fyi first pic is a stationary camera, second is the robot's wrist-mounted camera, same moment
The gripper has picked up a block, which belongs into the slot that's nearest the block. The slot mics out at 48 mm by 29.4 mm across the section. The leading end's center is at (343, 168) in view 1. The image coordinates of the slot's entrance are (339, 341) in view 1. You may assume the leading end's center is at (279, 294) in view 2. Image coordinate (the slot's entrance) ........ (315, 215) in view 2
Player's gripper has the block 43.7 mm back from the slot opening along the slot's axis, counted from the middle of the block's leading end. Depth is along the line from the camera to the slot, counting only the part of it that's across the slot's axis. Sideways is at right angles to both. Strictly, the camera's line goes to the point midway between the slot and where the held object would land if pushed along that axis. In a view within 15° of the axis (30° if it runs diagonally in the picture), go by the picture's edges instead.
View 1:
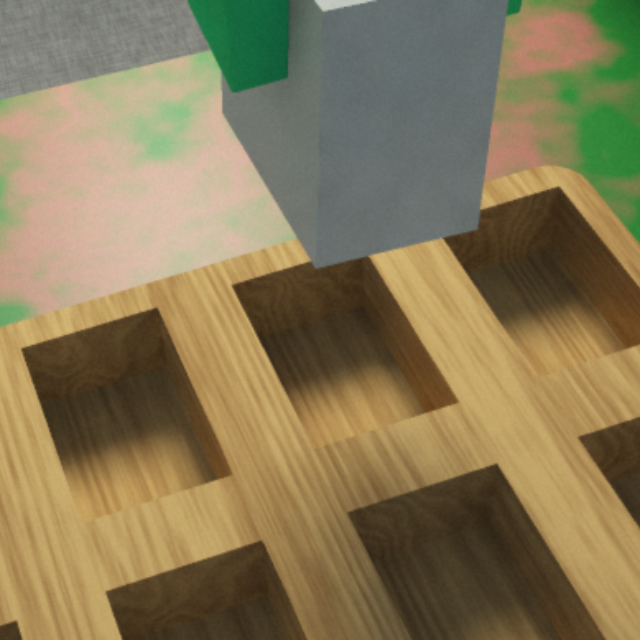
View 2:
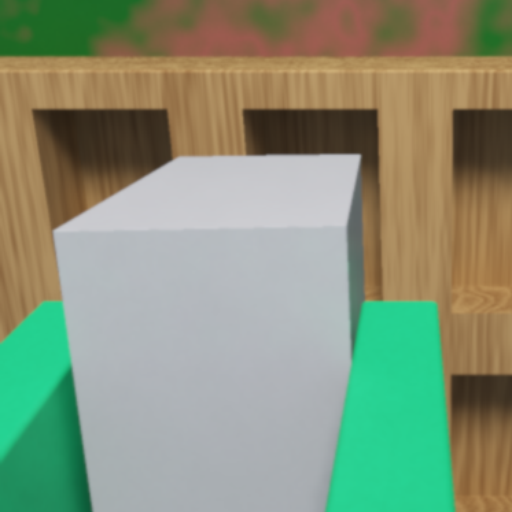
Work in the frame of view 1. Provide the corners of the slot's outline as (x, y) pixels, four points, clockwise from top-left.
(230, 285), (362, 245), (459, 402), (314, 448)

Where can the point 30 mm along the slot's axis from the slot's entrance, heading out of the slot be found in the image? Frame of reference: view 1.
(336, 225)

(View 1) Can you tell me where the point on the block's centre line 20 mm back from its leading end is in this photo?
(347, 66)

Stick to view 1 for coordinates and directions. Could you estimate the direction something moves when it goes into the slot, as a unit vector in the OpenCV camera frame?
[0.09, 0.63, 0.77]

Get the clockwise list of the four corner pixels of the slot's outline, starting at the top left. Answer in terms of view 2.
(242, 108), (378, 108), (383, 313), (258, 313)

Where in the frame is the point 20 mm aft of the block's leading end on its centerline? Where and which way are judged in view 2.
(259, 343)

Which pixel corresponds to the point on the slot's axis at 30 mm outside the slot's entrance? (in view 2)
(288, 259)

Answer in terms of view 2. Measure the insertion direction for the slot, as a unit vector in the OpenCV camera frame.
[0.00, -0.29, 0.96]

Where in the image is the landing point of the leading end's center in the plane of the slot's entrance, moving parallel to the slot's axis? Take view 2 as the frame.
(320, 221)

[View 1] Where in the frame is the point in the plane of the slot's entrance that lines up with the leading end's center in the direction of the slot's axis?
(347, 344)

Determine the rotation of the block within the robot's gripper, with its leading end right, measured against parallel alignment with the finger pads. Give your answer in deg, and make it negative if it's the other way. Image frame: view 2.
-4

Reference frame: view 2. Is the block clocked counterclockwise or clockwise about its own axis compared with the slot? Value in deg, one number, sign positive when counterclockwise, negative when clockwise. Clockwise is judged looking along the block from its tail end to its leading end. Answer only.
0

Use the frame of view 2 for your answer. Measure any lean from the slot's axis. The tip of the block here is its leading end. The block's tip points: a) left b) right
a

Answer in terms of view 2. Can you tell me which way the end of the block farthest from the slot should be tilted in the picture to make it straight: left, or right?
Left

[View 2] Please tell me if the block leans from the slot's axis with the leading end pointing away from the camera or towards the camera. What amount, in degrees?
4 degrees away

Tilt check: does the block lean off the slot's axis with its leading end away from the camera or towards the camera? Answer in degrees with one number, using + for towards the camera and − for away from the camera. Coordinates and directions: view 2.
-4

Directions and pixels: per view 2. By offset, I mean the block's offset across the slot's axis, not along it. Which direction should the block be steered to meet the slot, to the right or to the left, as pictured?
It should be steered to the left.

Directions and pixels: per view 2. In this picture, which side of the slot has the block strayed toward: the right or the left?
It has strayed toward the right.
